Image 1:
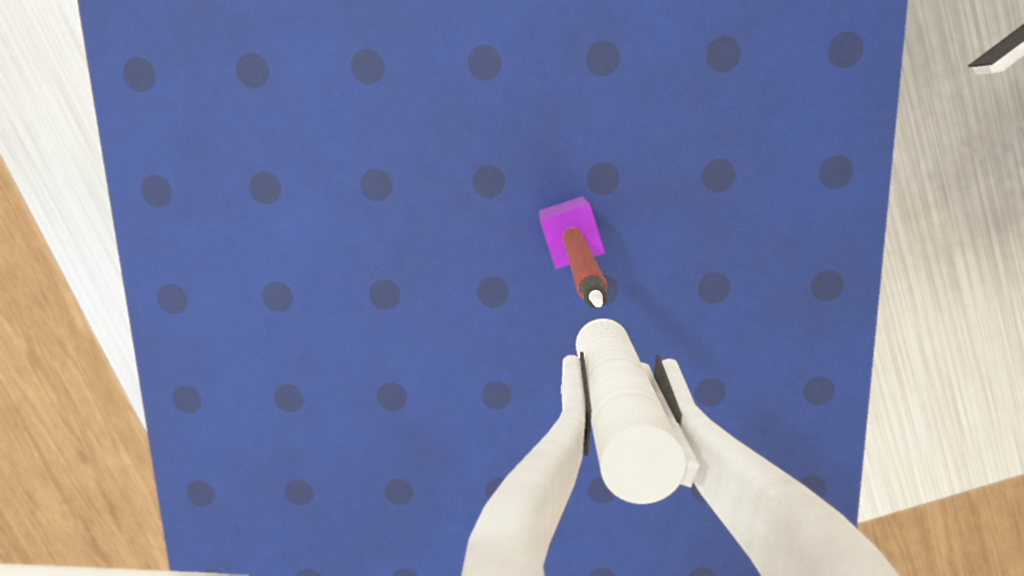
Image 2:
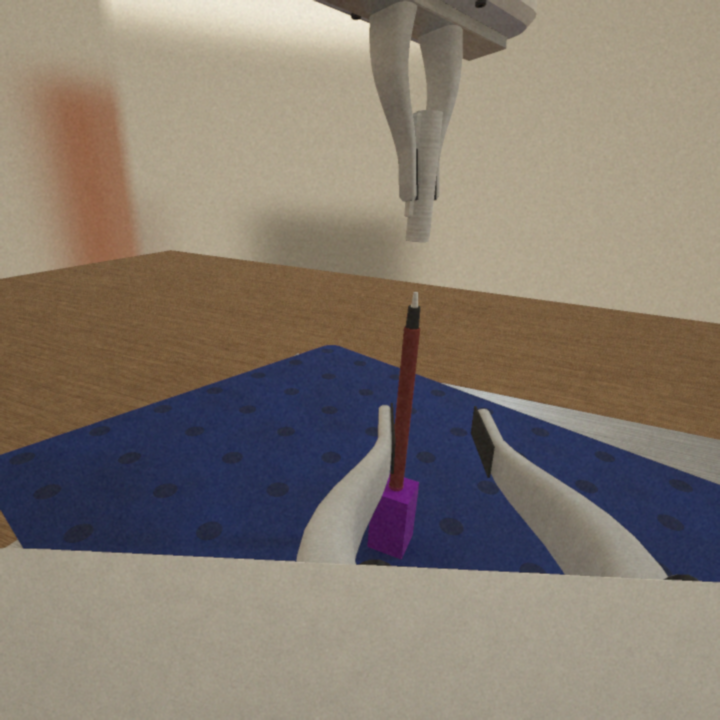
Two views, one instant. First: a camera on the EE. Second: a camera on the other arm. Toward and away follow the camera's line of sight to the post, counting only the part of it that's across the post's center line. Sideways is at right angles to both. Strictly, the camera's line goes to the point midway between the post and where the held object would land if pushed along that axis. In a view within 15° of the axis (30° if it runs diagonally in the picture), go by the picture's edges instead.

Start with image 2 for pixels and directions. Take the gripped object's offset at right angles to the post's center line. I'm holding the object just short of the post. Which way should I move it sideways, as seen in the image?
Right.

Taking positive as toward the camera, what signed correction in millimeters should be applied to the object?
+3.0 mm

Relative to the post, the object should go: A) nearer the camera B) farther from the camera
A
